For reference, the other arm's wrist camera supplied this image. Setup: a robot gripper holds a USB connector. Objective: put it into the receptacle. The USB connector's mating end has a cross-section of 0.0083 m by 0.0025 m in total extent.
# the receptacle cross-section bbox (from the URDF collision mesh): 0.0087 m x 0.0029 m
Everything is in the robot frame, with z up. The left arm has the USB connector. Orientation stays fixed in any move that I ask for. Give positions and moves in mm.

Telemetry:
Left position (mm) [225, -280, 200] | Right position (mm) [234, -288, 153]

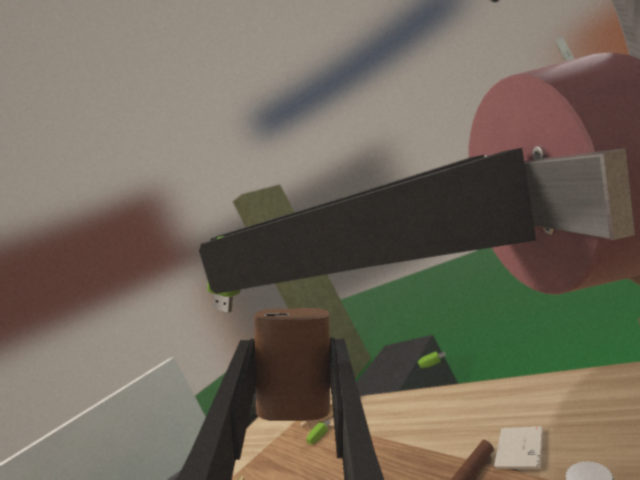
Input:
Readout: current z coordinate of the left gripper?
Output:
200 mm
